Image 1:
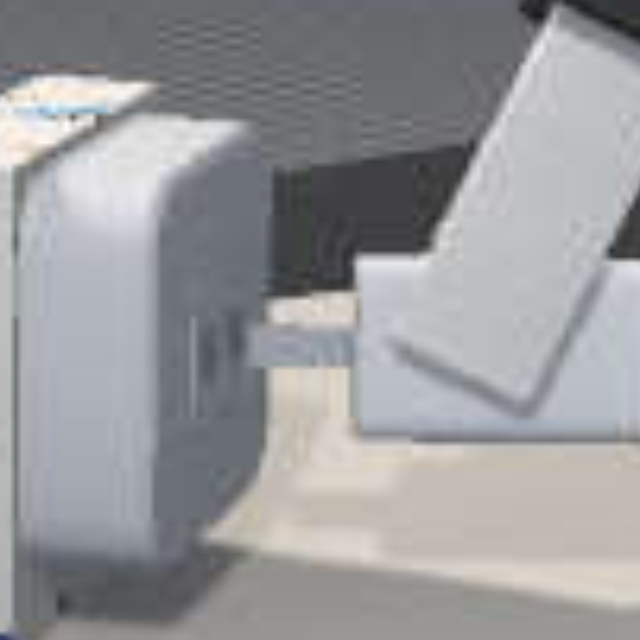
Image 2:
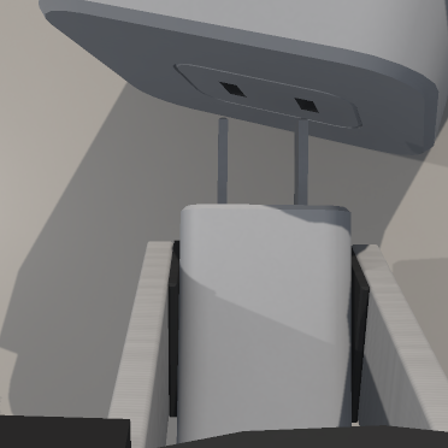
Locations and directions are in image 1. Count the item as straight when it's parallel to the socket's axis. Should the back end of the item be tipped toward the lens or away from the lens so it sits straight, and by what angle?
Toward the lens, 15°
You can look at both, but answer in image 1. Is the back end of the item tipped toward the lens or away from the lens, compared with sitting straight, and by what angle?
Away from the lens, 15°
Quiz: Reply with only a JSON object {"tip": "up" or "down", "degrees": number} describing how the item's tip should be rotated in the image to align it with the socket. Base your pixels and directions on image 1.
{"tip": "up", "degrees": 4}
